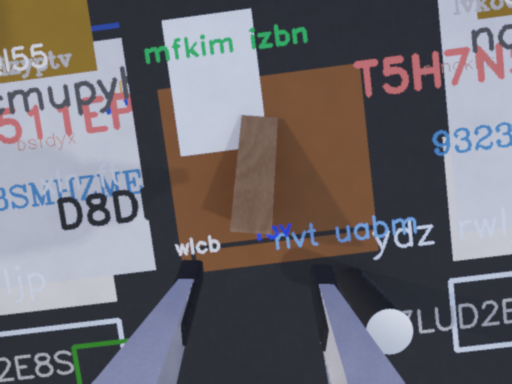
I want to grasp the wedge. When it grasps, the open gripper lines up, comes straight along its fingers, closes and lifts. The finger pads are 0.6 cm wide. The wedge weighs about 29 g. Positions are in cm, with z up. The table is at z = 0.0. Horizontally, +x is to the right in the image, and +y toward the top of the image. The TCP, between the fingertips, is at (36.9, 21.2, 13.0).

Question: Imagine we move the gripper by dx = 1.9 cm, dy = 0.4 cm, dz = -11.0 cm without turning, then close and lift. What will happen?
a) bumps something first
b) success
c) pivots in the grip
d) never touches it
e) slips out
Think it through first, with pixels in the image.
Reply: Open fingertips: (255, 217) and (314, 219)
Their height above the table: 2.1 cm
Way in: a finger hits the wedge at (254, 232).
Answer: a
